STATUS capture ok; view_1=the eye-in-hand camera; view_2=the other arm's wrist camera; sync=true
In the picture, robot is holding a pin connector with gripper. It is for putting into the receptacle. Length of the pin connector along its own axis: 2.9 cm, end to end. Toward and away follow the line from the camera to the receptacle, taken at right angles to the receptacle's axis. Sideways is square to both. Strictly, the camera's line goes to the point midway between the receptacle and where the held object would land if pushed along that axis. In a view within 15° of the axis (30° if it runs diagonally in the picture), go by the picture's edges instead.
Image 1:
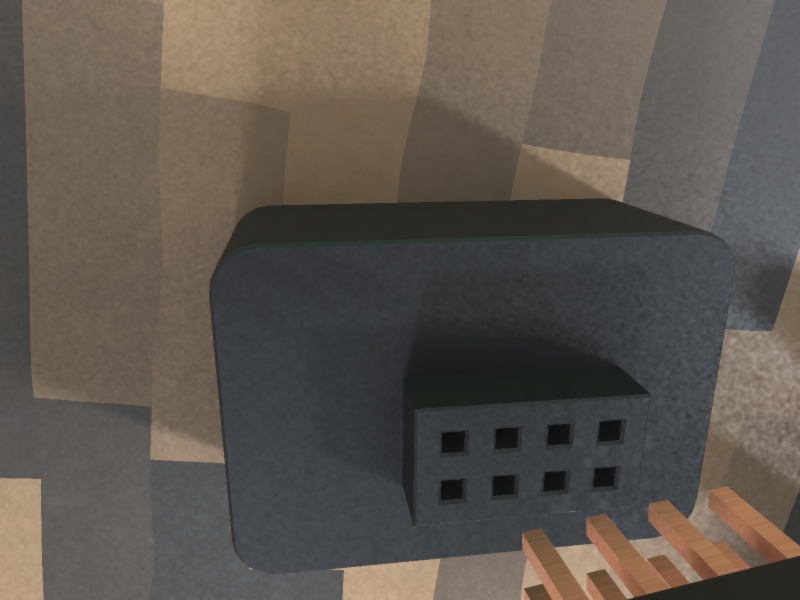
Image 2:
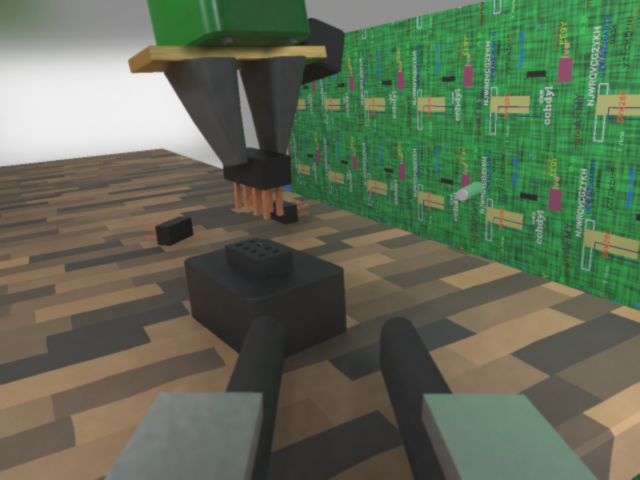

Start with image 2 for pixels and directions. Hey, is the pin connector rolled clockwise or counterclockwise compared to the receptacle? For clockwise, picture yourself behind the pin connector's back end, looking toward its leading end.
Counterclockwise
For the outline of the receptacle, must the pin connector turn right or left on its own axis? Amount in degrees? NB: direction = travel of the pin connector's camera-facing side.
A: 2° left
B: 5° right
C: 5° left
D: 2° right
C
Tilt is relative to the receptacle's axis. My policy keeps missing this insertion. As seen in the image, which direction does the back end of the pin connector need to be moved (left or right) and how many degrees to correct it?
Left, 2 degrees
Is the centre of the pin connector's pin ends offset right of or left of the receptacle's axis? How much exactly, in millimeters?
Right, 2.7 mm
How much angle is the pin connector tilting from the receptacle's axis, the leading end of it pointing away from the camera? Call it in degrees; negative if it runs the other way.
+3
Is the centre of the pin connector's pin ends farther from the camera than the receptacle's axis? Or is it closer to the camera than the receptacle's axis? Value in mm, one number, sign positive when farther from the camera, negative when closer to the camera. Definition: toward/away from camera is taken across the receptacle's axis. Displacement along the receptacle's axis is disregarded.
-4.0
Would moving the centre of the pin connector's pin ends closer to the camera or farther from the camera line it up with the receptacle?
Farther
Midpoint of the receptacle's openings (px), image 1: x=532, y=461
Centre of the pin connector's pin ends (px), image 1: x=626, y=544
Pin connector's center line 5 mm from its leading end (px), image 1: x=649, y=573
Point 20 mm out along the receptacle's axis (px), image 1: x=587, y=550
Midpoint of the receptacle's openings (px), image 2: x=257, y=247
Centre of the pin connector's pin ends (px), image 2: x=258, y=211
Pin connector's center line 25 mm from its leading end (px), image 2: x=255, y=162
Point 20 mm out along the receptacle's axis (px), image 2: x=253, y=210
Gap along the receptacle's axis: 20.1 mm
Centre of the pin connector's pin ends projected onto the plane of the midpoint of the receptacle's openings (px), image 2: x=262, y=249
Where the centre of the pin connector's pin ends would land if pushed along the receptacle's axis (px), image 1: x=563, y=457
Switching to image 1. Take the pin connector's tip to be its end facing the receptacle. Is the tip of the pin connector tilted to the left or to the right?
The tip is tilted to the left.
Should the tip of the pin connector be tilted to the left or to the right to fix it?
The tip should be tilted to the right.
